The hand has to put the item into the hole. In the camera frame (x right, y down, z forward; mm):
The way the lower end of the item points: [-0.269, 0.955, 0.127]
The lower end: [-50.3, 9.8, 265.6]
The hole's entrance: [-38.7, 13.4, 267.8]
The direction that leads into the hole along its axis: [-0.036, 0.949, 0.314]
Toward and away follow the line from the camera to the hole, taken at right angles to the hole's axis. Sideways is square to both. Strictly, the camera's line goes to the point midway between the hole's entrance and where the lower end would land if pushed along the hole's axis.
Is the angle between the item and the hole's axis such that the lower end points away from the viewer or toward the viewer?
Toward

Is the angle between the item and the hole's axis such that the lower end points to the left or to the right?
Left

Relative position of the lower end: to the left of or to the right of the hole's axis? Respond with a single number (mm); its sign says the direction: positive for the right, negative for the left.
-11.8
